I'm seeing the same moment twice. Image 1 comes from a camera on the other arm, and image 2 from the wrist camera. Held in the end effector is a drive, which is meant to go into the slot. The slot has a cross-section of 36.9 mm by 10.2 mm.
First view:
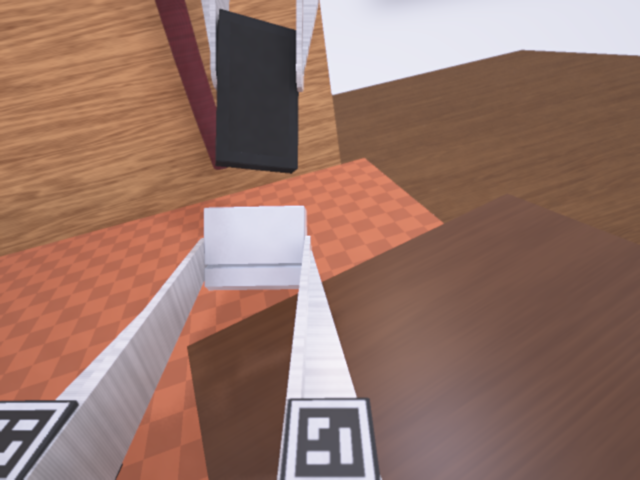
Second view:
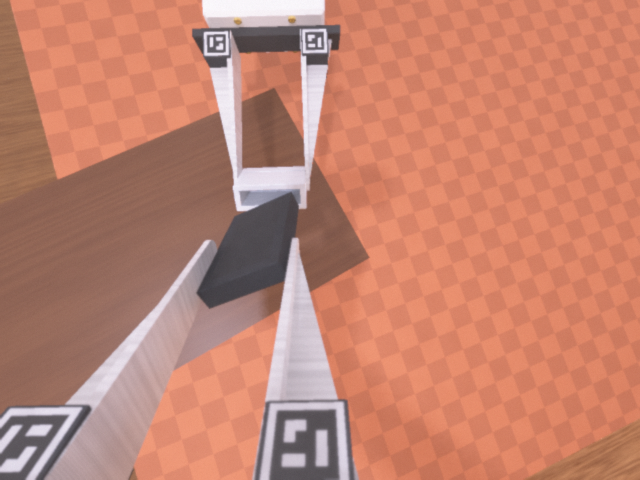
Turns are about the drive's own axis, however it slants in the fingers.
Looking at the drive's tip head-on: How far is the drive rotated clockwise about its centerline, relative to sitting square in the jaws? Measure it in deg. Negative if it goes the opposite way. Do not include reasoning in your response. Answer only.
23

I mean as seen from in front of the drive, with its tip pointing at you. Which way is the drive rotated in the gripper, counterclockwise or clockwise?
clockwise
